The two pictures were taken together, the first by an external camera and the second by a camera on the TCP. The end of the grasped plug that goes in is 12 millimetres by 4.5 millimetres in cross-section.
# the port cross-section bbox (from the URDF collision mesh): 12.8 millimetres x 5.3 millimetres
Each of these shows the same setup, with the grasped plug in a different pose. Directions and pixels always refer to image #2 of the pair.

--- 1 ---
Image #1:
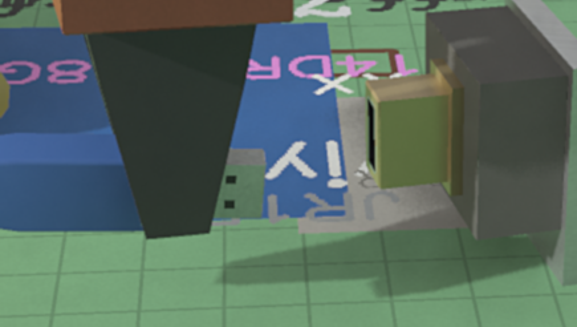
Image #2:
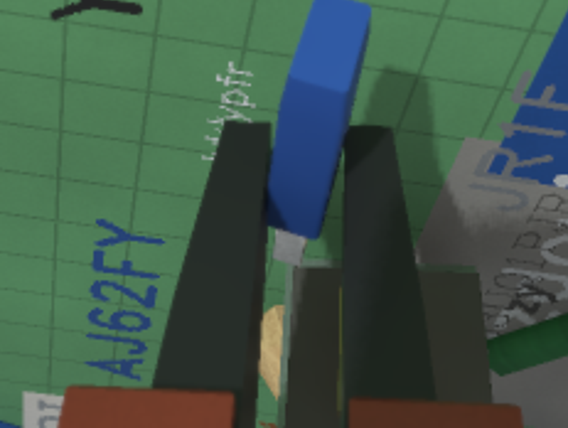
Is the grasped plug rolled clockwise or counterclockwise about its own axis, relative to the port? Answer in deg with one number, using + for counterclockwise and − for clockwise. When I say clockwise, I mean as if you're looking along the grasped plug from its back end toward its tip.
-12.6

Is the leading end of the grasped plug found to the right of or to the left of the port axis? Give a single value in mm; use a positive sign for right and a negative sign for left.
-14.1
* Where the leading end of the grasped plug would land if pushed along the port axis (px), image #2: [297, 303]

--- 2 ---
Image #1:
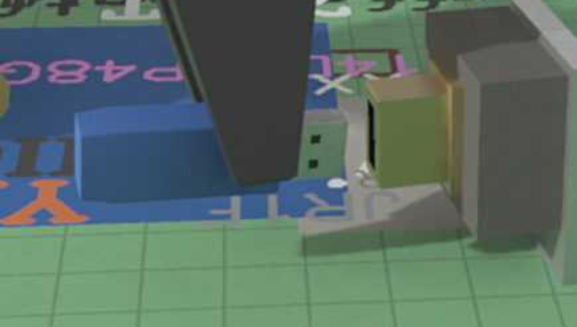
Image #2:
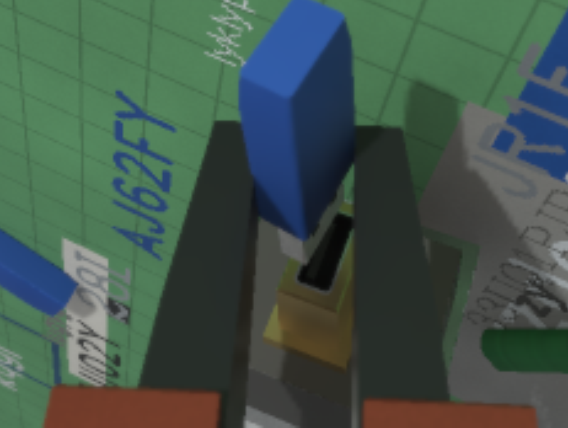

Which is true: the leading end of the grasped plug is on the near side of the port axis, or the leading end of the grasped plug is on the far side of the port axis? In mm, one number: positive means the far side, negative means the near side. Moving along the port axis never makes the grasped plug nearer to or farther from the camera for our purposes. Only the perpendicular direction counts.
+0.7

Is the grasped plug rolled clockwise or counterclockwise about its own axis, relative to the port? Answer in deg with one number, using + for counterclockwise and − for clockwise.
-9.4

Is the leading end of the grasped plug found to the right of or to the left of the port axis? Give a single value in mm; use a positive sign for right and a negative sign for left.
-2.0
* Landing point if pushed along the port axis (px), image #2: [314, 244]

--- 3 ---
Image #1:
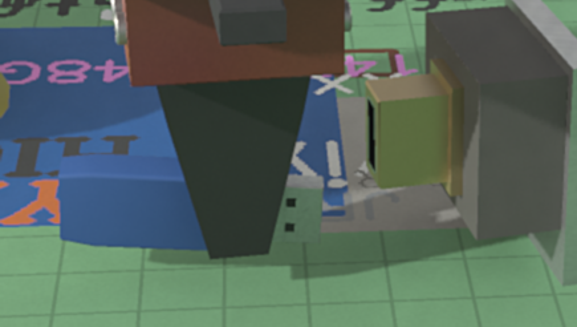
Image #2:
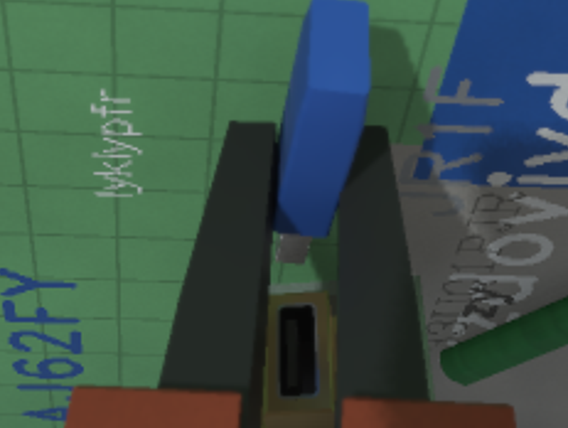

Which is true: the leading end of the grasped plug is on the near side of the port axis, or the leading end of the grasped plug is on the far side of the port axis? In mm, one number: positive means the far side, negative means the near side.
+14.0

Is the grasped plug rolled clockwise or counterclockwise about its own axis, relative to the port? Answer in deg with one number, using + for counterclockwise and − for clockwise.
-4.0
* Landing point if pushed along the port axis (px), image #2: [296, 257]

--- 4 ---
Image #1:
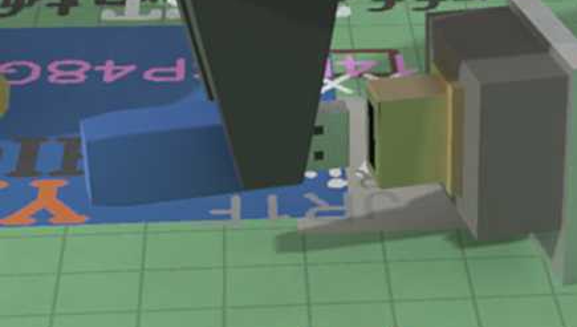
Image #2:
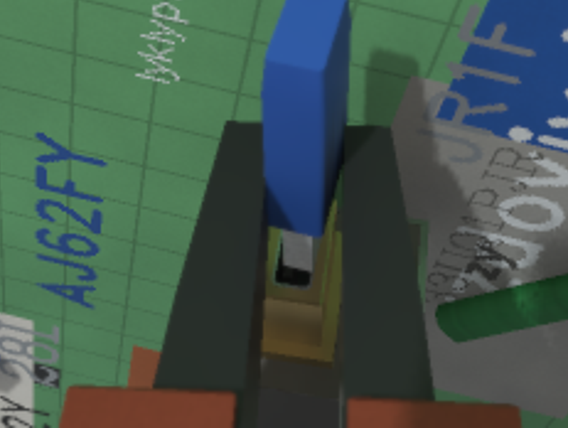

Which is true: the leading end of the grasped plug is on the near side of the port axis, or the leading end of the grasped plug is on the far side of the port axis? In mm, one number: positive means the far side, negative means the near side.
-0.4

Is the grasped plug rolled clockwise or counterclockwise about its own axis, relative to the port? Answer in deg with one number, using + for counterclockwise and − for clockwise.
-6.0

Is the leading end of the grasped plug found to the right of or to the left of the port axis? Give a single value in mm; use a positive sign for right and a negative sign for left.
+1.5
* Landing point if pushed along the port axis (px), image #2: [308, 247]
